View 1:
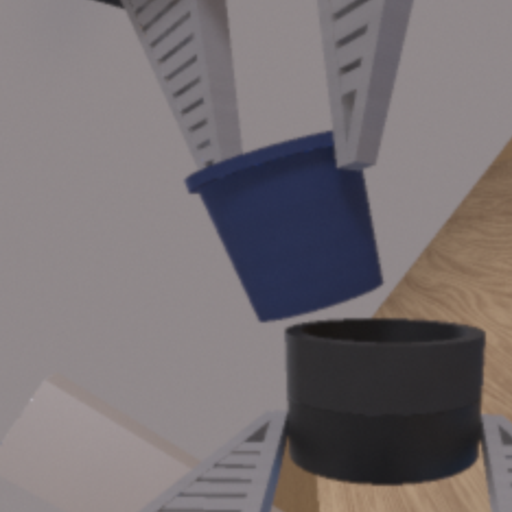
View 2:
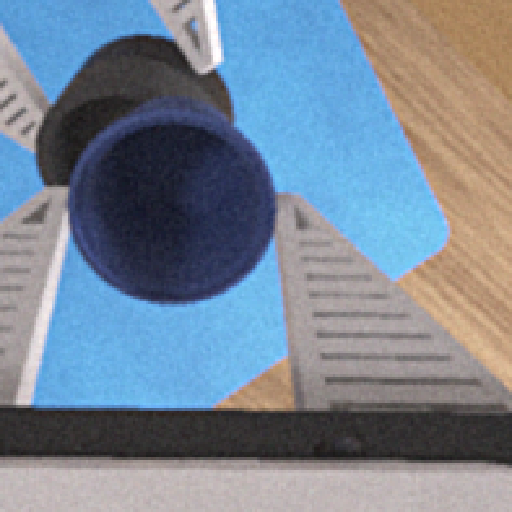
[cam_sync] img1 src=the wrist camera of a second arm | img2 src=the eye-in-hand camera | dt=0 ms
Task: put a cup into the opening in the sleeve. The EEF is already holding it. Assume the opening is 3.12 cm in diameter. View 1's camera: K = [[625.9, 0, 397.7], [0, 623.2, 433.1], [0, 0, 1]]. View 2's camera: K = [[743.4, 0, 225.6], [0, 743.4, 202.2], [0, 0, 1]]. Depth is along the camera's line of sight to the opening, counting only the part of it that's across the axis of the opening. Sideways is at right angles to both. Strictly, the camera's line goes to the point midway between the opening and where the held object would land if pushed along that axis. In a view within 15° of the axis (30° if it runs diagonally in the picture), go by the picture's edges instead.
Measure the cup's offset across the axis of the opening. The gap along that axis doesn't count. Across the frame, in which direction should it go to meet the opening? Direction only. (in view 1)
right

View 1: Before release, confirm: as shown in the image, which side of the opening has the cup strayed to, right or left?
Left

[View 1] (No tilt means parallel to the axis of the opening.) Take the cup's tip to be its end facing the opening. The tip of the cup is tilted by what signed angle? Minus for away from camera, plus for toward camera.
-3°

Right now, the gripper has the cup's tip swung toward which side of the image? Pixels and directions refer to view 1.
Right

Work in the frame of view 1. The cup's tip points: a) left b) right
b

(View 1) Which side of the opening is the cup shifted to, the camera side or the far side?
The far side, 4 mm.

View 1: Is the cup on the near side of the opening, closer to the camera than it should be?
No

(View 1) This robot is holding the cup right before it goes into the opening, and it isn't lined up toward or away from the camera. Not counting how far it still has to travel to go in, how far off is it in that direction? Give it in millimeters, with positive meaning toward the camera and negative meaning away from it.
-4 mm
